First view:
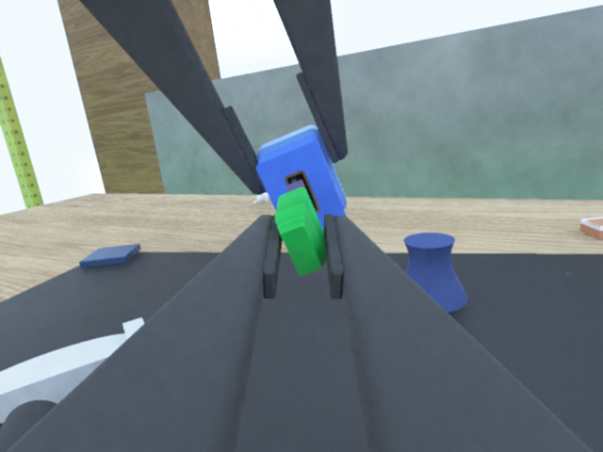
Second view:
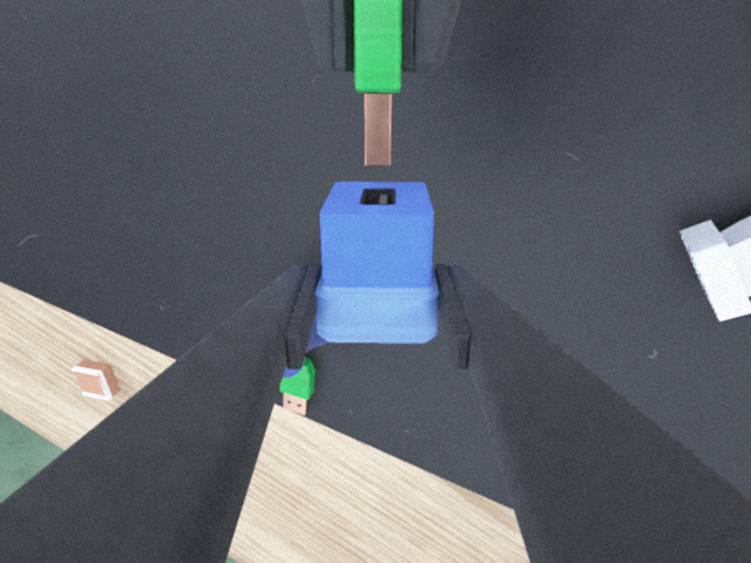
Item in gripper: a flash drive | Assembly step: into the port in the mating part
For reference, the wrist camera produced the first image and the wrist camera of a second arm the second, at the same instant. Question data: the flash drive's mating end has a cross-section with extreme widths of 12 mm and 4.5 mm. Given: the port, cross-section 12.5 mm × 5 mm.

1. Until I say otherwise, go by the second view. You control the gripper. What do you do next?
It's lined up and straight, so guide it straight in.

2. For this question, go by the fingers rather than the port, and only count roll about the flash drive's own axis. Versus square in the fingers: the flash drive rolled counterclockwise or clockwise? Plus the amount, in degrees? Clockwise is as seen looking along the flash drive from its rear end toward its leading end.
counterclockwise, 23°
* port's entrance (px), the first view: (302, 194)
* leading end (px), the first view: (302, 201)
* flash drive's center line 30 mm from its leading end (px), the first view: (301, 247)
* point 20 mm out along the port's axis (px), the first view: (302, 219)
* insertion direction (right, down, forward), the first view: [0.00, -0.38, 0.92]
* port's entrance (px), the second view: (378, 196)
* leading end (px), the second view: (378, 161)
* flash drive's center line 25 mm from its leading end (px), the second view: (379, 5)
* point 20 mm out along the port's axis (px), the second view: (378, 81)
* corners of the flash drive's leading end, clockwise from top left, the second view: (367, 156), (390, 156), (390, 166), (364, 166)
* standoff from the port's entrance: 6.5 mm
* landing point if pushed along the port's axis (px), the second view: (378, 196)
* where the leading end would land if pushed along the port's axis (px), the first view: (302, 194)

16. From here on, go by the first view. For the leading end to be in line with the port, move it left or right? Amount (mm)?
0.0 mm

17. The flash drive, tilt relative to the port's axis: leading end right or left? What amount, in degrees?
0°
